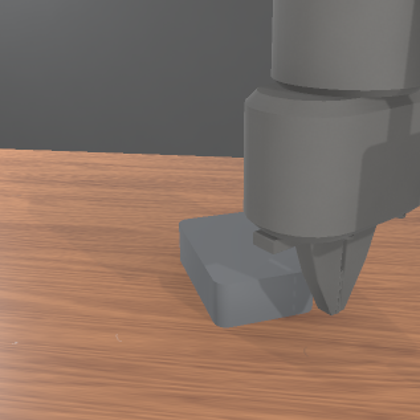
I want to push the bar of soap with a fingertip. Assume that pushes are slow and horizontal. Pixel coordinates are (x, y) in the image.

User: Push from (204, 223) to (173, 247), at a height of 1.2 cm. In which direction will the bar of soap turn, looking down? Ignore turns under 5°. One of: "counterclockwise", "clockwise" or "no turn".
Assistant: counterclockwise
